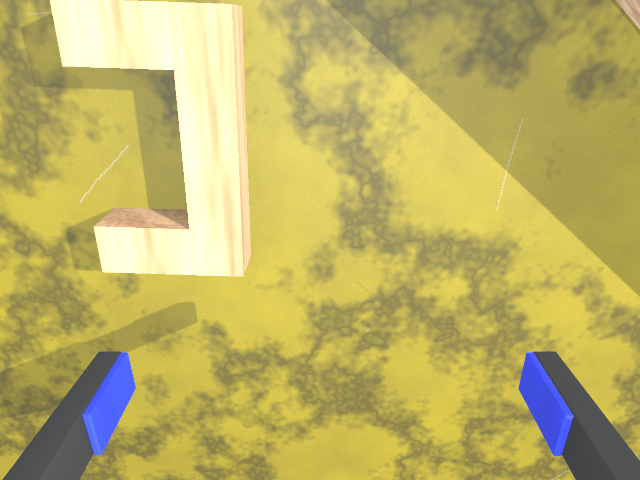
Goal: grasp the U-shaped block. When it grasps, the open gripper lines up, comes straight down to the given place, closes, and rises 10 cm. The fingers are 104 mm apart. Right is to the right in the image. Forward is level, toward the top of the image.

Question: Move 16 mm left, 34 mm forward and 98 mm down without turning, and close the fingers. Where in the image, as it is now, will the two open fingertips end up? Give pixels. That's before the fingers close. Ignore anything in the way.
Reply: (167, 152) and (410, 151)

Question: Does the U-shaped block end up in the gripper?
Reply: Yes.

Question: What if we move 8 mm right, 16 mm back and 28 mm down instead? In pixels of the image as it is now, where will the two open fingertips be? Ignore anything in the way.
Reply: (193, 351) and (503, 351)

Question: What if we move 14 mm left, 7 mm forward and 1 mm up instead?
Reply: (72, 350) and (472, 350)

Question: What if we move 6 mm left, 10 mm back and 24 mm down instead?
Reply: (147, 343) and (468, 343)

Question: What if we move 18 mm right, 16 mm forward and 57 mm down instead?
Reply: (231, 229) and (517, 228)
